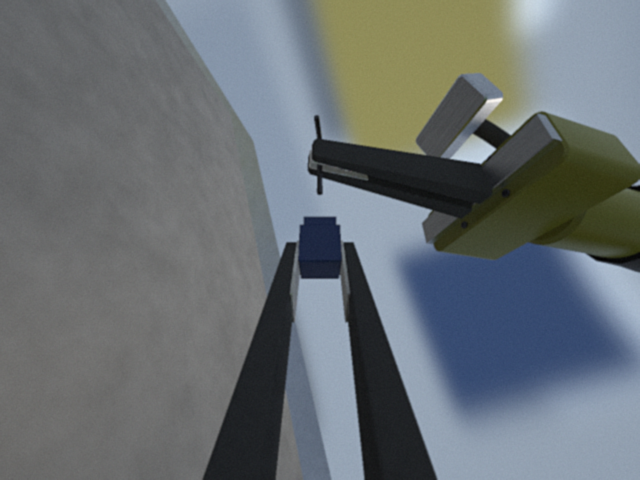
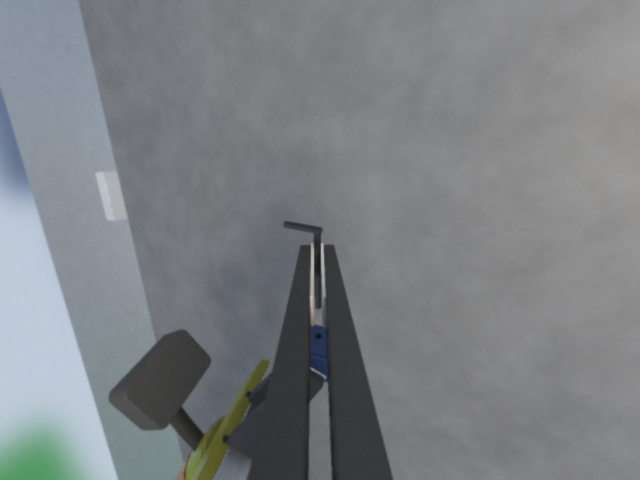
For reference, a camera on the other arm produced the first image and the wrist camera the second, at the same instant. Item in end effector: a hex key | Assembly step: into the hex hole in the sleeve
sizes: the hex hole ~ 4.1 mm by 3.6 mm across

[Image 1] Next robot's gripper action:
Roll the hex key 7° counterclockwise, as seen from its tail end. Then push it straight in.
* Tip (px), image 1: [319, 193]
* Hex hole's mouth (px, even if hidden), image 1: [319, 225]
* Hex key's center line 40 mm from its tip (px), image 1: [319, 141]
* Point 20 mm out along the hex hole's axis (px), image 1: [319, 193]
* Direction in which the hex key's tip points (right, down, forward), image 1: [0.00, 0.86, -0.52]
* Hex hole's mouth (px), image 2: [318, 336]
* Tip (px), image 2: [318, 307]
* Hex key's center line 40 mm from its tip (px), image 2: [317, 234]
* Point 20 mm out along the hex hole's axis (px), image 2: [318, 307]
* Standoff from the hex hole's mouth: 19.9 mm
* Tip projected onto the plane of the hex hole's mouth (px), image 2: [318, 335]
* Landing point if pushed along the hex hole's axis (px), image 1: [319, 225]
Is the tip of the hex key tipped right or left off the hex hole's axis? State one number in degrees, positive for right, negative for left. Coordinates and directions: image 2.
0
